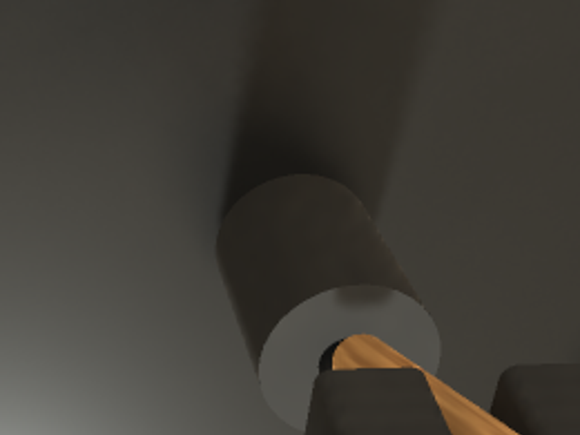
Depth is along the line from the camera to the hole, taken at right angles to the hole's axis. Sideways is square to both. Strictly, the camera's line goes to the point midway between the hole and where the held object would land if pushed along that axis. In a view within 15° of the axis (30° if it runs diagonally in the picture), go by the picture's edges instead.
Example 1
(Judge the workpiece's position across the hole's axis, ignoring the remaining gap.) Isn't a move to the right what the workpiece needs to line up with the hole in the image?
No

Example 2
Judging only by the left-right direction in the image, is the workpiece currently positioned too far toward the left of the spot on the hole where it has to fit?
No

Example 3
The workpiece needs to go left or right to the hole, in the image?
Left

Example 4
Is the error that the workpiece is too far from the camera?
No

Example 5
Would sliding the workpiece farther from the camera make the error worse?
No

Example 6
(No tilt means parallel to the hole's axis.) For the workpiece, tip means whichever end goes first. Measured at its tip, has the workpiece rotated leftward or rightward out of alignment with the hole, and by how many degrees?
Leftward, 8°

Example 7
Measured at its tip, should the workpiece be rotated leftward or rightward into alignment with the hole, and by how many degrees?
Rightward, 8°

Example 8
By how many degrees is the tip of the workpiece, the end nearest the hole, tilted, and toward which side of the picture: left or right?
8° to the left

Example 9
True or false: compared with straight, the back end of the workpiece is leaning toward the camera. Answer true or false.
true

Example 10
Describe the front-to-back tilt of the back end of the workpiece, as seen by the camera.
Leaning toward the camera
